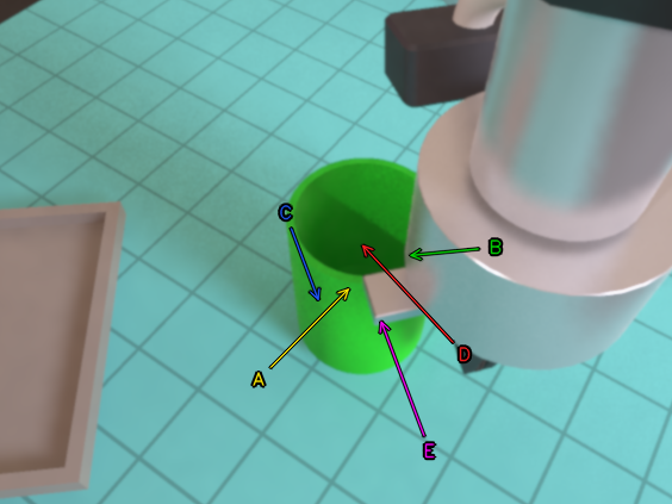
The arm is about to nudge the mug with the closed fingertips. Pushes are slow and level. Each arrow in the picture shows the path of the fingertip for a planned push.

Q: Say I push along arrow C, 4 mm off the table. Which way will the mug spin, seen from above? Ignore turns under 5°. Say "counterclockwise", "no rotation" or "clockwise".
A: counterclockwise
